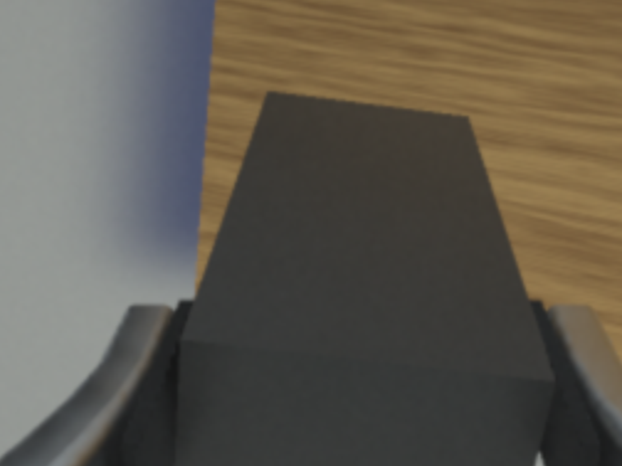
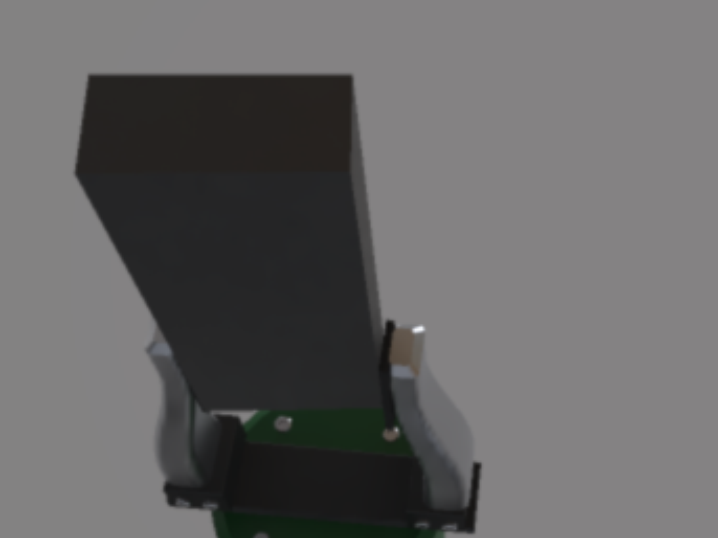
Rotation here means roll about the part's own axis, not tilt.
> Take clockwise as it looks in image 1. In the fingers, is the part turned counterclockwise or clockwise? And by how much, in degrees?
clockwise, 7°
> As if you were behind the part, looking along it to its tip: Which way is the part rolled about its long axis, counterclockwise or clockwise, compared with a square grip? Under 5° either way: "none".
clockwise
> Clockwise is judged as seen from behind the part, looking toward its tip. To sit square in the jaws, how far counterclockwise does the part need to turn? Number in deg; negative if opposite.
7
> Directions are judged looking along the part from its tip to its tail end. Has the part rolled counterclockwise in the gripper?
yes
